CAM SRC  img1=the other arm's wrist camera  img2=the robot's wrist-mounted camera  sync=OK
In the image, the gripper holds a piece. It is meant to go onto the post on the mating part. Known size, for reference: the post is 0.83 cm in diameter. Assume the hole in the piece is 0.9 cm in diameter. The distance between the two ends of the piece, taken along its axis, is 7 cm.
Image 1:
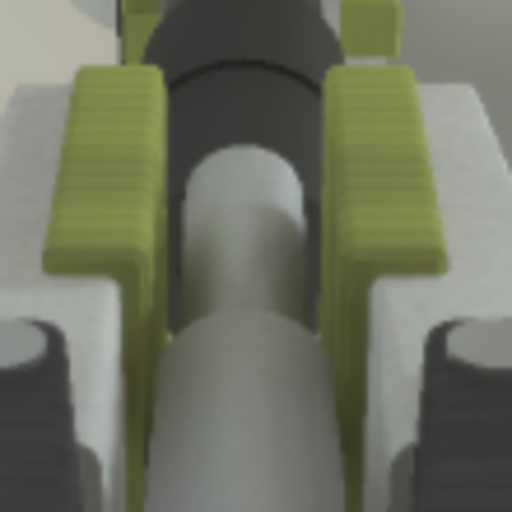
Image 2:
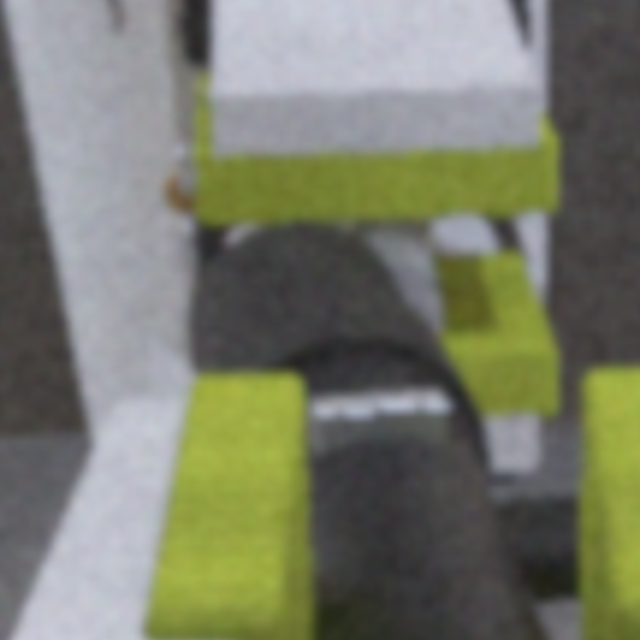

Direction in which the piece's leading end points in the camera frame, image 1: [-0.01, 0.56, -0.83]
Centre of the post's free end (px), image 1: (243, 199)
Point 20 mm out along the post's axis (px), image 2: (401, 414)
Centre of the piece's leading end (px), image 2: (296, 326)
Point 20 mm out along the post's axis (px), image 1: (243, 83)
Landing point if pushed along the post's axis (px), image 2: (296, 322)
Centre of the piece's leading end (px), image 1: (241, 272)
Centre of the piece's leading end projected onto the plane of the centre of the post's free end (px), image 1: (241, 279)
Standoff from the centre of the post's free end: 0.1 cm
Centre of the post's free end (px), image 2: (385, 317)
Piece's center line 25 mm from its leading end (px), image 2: (345, 448)

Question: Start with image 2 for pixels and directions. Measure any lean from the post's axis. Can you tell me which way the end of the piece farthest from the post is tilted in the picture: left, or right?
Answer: Right

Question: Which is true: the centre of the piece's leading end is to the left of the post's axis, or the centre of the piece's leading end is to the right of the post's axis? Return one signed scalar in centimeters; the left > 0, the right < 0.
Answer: 0.6
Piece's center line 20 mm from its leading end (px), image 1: (243, 129)
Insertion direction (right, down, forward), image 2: [-0.08, -0.40, 0.91]
